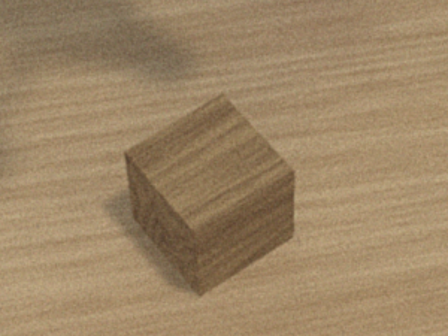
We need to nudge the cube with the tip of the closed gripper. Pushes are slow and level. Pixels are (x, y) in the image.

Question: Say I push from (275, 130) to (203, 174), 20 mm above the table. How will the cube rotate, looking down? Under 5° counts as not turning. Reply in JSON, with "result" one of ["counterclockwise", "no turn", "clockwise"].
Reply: {"result": "counterclockwise"}
